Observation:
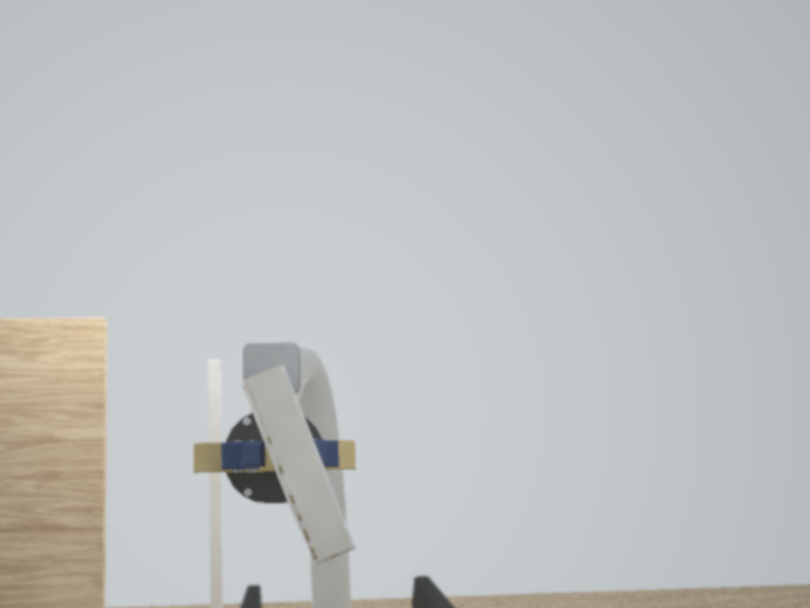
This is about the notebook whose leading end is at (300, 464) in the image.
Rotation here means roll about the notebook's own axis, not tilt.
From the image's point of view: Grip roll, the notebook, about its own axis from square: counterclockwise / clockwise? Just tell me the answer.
counterclockwise
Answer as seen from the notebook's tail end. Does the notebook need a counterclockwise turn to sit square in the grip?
yes
